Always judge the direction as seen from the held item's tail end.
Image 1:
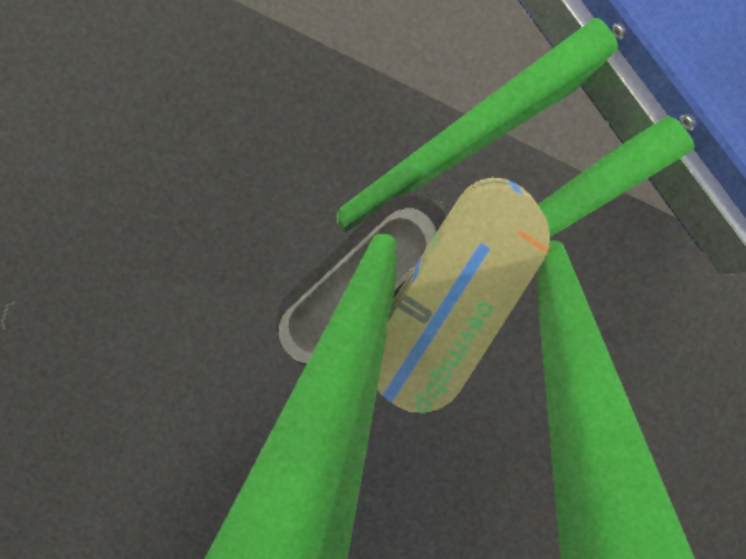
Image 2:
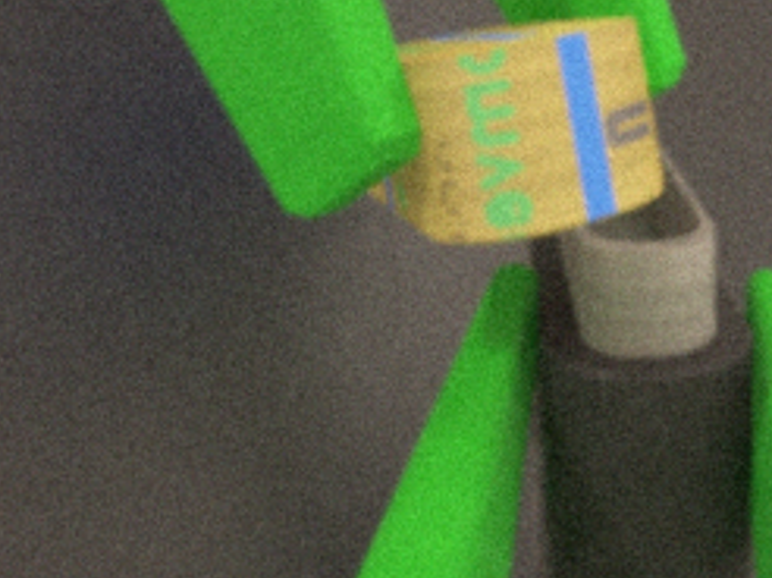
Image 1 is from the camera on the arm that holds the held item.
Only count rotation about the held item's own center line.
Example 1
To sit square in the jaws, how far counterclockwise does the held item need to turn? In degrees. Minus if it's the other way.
31
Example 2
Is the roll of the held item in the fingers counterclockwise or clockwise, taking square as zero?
clockwise
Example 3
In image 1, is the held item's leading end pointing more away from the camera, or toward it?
away
